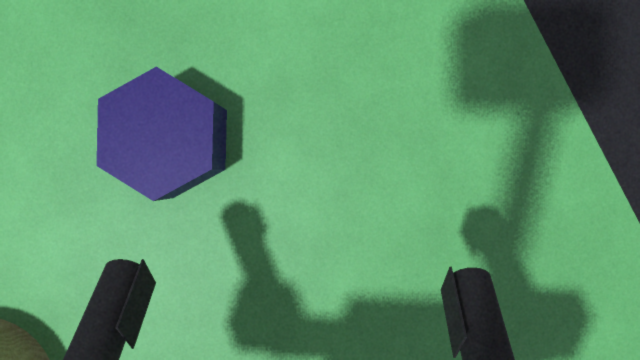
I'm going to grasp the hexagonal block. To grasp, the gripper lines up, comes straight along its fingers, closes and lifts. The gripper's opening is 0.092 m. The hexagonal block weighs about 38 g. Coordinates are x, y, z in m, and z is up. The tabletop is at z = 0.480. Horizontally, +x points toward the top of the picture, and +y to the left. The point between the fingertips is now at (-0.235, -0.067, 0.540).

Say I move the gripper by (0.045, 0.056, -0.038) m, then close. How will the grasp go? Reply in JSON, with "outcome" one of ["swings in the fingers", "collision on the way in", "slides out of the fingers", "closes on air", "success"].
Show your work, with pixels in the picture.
Open fingertips: (54, 139) and (279, 143)
Their height above the table: 0.021 m
Way in: clear.
The fingers overlap it by 0.008 m from their tips.
Width at the pads: 0.046 m
Once gripped, the pads press on it head-on.
Weight: about 38 g
Center of mass: (165, 136)
The pads can hold that.
Answer: {"outcome": "success"}

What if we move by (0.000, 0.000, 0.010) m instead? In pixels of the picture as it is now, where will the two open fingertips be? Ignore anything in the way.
(136, 278) and (453, 286)

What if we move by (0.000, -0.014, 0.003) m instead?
(192, 273) and (495, 281)

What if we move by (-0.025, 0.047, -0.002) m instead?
(9, 348) and (294, 356)
